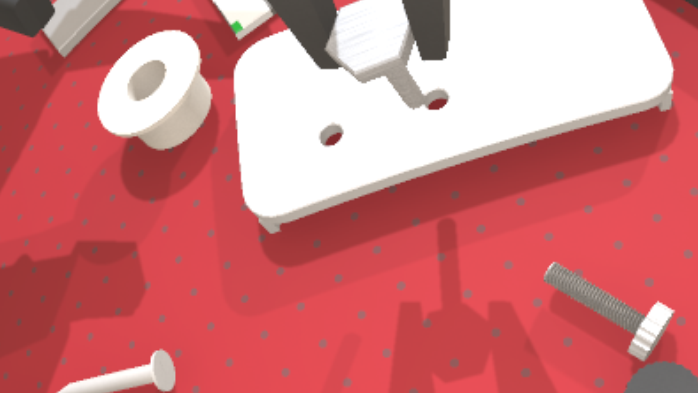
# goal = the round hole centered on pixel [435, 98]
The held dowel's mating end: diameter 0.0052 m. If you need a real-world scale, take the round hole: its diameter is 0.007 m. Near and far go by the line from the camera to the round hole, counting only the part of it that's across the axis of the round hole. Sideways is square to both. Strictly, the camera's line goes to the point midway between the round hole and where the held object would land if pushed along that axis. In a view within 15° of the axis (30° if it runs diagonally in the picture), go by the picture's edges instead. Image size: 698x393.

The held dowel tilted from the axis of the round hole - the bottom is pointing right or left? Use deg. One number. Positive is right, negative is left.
5
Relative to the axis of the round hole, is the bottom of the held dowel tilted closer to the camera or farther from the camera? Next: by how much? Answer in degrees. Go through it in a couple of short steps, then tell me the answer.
If it were straight, the held dowel would be seen about 37° from end-on
It's seen about 27° from end-on
Its upper end leans 37 - 27 = 10° closer to the camera, so its bottom points farther from the camera
Answer: 10° farther
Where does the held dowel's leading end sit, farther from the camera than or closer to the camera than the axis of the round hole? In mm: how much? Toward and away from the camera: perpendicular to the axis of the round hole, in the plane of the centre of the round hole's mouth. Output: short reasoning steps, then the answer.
Bottom at (415, 99), round hole at (435, 98)
Gap along the axis ≈ 16.2 mm
Pushed straight in, it lands at (429, 133)
Its miss has a component of 29.0 px closer to the camera
Scale that way ≈ 2.95 px/mm
Offset = 29.0 / 2.95 = 9.8 mm
Answer: 9.8 mm closer
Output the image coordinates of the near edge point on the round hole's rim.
(439, 108)
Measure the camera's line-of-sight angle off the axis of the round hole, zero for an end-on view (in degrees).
37
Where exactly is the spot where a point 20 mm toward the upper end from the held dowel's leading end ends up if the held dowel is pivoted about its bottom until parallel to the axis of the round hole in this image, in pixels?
(394, 51)
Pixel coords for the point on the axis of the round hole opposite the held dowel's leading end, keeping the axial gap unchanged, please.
(422, 64)
